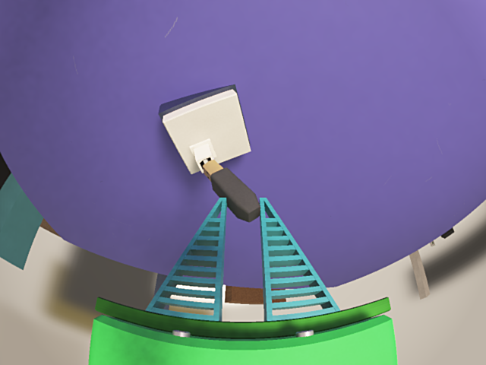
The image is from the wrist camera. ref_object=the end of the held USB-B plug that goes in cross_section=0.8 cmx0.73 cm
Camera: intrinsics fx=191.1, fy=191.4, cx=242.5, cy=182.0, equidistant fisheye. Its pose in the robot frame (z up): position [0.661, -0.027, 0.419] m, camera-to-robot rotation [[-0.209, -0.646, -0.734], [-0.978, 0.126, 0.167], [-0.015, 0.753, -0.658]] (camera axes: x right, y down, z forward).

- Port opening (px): [206, 164]
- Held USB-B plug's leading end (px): [208, 167]
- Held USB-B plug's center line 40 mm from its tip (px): [253, 213]
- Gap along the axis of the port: 9 mm
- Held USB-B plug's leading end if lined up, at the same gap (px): [209, 173]
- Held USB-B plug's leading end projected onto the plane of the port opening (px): [206, 158]

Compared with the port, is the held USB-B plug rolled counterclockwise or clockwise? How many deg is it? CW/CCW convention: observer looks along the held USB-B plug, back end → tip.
Clockwise, 12°

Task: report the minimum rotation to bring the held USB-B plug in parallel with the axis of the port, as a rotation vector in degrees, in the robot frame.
[-19, 2, 1]

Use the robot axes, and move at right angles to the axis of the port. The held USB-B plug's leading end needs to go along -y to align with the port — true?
No

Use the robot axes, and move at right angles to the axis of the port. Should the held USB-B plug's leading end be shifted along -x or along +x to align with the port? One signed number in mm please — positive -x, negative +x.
4

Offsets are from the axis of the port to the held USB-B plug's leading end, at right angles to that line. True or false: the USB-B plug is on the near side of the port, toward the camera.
True

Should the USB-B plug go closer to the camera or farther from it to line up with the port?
Farther

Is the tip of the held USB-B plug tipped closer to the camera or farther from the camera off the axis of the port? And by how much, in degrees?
0°
